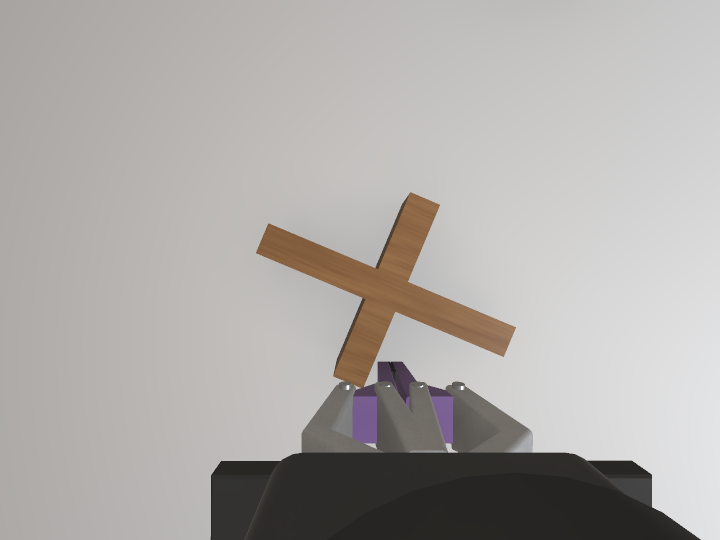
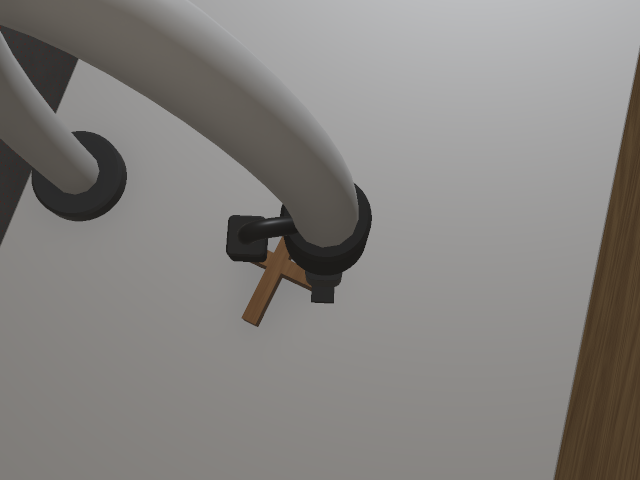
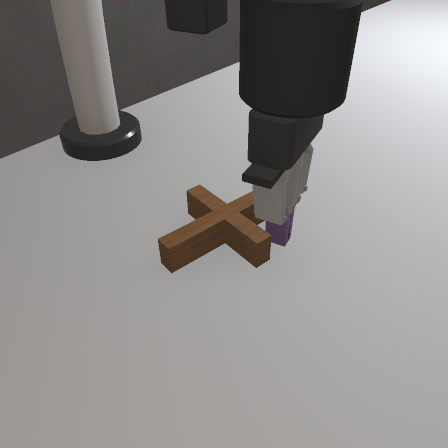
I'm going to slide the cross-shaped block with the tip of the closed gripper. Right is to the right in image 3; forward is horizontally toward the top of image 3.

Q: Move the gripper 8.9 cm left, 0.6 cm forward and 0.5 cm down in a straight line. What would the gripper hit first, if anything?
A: The cross-shaped block
